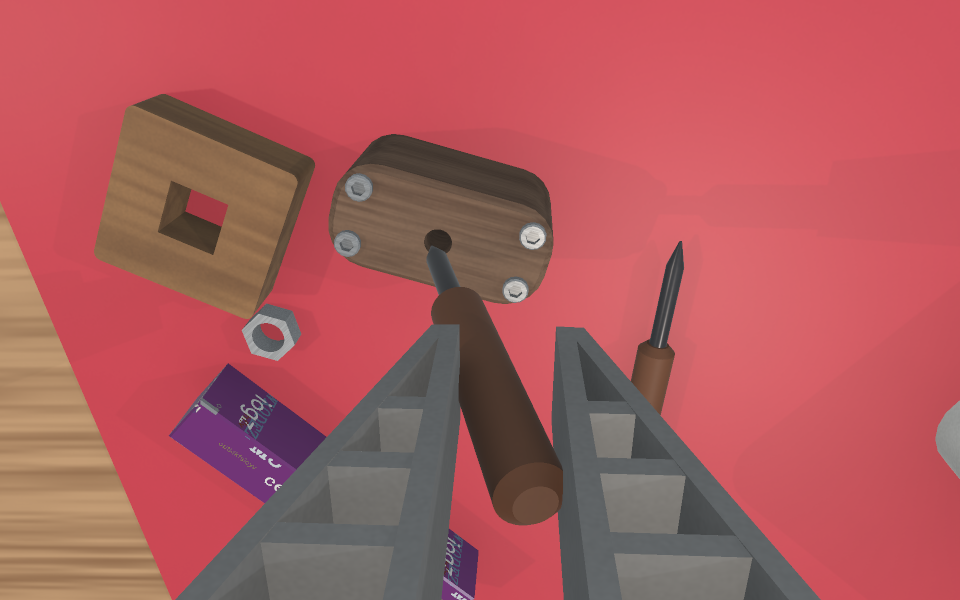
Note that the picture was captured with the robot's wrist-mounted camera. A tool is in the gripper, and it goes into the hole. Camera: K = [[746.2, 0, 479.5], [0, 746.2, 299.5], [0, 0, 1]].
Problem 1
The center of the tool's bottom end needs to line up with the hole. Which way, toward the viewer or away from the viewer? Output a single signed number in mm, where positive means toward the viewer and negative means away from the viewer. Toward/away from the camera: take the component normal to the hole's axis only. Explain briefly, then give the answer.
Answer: Tip at (432,247), hole at (438,242)
Gap along the axis ≈ 0.2 mm
Pushed straight in, it lands at (432,246)
Its miss has a component of 5.8 px away from the viewer
Scale that way ≈ 4.25 px/mm
Offset = 5.8 / 4.25 = 1.4 mm
=> 1.4
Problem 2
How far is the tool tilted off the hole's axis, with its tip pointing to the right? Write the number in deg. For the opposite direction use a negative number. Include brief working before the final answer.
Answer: Tip at (432,247)
50 mm back along its center line: (479,364)
If it were straight, that would be at (393,360)
The difference has a component of 82.7 px to the right
At about 6.29 px/mm, that's 82.7 / 6.29 = 13.1 mm
Its back end leans asin(13.1 / 50) = 15° that way, so its tip points to the left
=> -15
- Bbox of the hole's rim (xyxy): [424, 229, 451, 255]
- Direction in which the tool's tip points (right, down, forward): [-0.21, -0.44, 0.88]
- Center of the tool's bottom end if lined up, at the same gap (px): (437,242)
